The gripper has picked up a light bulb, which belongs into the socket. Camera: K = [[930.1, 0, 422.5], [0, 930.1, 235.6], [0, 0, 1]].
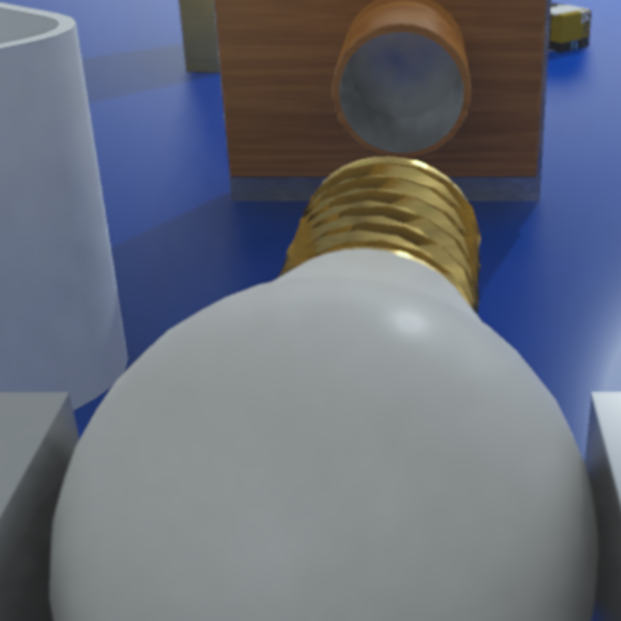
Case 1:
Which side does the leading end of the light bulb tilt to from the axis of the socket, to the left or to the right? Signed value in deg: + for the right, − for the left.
3
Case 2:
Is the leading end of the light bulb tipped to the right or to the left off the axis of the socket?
Right
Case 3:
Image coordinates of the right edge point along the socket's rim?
(463, 99)
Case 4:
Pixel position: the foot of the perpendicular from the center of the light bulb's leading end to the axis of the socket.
(390, 234)
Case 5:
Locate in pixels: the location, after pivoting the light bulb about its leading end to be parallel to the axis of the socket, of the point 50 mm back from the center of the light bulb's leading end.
(374, 454)
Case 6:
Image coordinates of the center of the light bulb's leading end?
(390, 233)
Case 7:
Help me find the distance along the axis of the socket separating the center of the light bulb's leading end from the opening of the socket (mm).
72 mm
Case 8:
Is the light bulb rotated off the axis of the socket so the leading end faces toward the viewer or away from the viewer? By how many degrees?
Toward, 6°
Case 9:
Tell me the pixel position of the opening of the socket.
(401, 94)
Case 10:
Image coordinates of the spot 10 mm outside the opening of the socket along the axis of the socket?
(400, 107)
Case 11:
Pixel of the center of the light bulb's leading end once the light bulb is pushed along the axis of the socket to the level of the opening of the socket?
(401, 93)
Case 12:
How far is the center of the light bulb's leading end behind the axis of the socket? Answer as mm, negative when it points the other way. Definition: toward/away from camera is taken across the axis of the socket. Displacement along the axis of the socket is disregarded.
0
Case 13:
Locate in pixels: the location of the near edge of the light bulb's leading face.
(395, 159)
